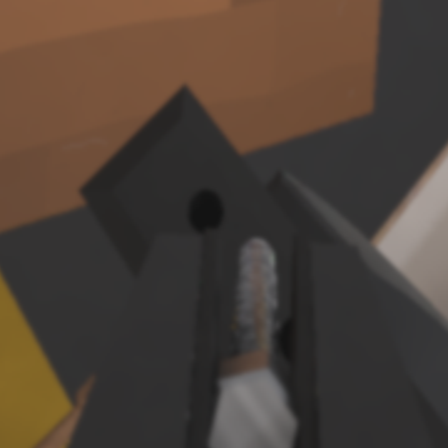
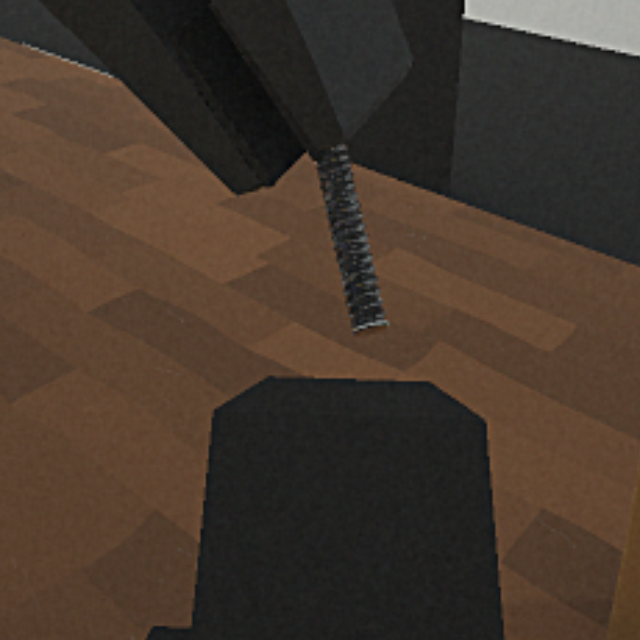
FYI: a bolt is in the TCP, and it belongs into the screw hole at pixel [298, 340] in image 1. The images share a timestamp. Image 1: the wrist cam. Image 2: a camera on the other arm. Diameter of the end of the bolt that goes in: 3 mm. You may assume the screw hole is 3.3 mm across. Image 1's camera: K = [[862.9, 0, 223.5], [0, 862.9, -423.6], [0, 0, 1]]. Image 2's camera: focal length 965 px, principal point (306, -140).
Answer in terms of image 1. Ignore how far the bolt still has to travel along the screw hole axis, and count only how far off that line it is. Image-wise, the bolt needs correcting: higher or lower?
Lower

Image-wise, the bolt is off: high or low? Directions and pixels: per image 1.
High

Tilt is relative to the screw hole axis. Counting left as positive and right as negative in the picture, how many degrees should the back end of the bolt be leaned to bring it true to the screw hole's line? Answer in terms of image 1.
-3°

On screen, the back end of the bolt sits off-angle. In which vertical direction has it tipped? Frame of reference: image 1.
Down

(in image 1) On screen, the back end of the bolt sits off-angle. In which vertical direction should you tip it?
Up

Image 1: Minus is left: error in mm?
-4 mm
